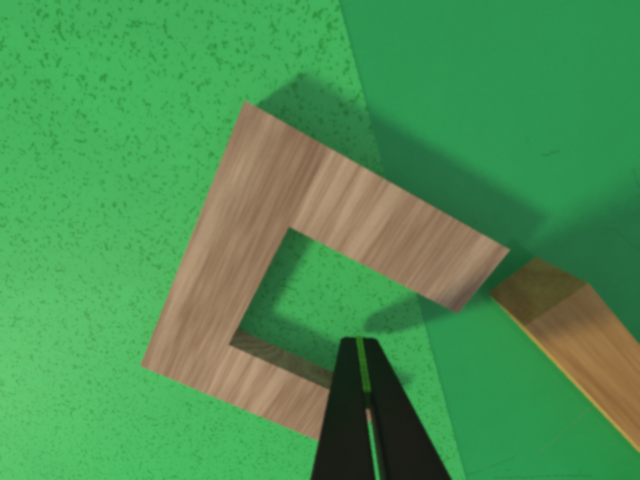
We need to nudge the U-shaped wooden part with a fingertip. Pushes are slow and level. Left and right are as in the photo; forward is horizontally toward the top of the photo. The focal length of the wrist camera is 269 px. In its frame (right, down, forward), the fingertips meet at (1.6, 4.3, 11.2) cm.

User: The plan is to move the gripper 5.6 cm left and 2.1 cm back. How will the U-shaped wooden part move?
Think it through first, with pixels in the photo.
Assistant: The push goes from (358, 343) to (229, 380).
In the photo, it goes mostly left.
The center of mass is at (289, 298).
The push's line passes below the center of mass.
Pushing left, below the center of mass, turns it clockwise.
Answer: It slides, and turns clockwise by about 25° (seen from above).
